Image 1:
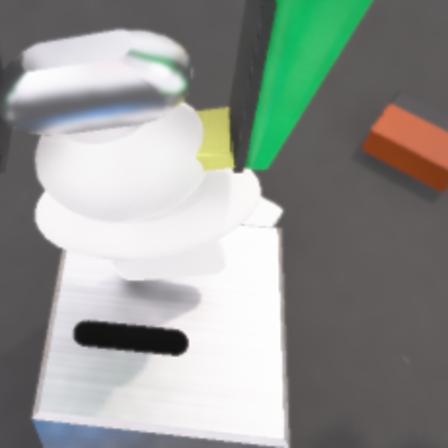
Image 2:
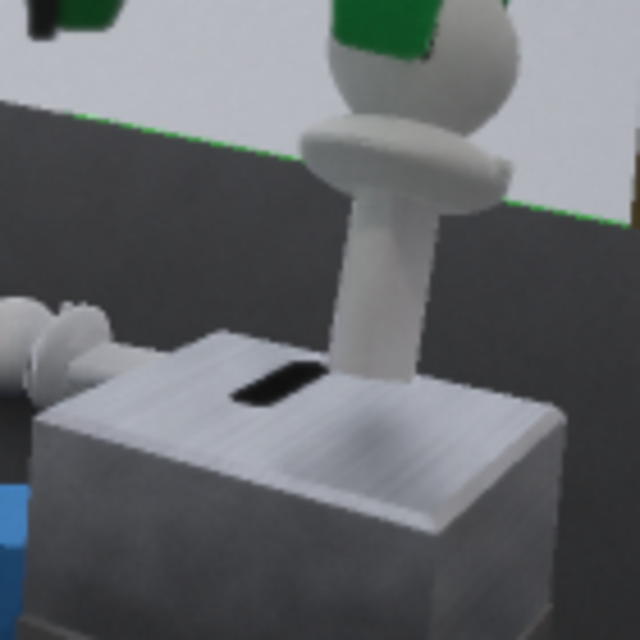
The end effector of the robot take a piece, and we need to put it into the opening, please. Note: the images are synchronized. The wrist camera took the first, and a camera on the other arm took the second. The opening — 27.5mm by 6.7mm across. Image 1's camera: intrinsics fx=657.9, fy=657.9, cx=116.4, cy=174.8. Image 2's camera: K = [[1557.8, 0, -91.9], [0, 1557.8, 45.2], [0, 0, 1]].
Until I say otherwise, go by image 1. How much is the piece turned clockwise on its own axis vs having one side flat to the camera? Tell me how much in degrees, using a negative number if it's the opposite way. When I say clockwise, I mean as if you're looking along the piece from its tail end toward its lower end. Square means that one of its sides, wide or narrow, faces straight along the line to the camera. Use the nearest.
+22
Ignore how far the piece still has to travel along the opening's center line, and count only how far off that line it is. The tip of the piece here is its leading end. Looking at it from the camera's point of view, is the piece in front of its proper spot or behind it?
behind
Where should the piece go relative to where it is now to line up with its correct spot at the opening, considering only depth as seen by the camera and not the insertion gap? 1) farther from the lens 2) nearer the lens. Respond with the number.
2
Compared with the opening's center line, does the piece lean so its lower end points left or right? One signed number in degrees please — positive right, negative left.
+15
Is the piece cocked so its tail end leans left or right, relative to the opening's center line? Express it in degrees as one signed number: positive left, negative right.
+15
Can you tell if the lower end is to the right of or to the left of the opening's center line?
right
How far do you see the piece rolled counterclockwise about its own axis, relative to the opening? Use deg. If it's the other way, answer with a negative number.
+3
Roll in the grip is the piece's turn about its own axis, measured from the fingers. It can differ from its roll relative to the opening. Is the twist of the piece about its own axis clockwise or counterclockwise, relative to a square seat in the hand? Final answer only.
clockwise
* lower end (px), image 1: (172, 267)
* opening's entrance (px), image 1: (130, 337)
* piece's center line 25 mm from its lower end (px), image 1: (148, 212)
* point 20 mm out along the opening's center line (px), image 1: (131, 301)
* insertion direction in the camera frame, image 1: [0.01, 0.58, 0.81]
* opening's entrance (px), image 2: (283, 382)
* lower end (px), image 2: (371, 377)
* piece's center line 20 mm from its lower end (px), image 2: (394, 232)
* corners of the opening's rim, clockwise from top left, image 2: (221, 398), (298, 357), (339, 367), (265, 409)
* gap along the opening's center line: 6.5 mm
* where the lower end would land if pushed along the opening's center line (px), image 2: (367, 422)
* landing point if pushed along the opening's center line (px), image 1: (171, 279)
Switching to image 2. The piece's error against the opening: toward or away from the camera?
Toward
